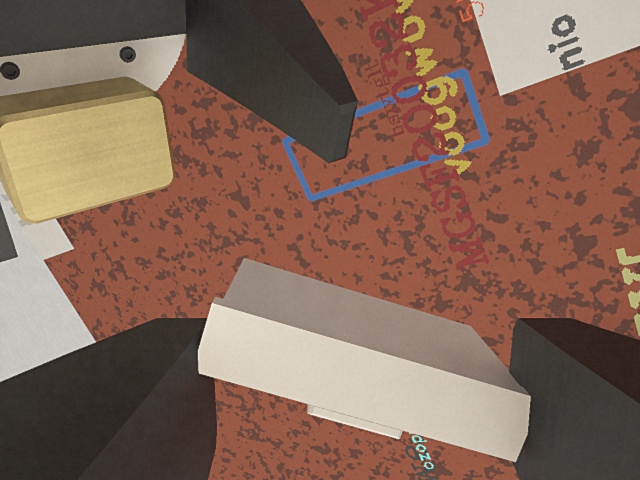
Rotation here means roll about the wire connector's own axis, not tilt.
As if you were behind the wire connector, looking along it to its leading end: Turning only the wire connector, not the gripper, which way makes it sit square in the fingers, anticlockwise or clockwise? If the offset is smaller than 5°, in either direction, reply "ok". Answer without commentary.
Anticlockwise
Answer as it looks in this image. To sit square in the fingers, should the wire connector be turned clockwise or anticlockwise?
Anticlockwise
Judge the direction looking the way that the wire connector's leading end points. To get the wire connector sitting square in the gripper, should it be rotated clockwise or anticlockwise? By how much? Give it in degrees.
Anticlockwise, 18°
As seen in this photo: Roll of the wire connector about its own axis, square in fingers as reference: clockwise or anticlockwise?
Clockwise
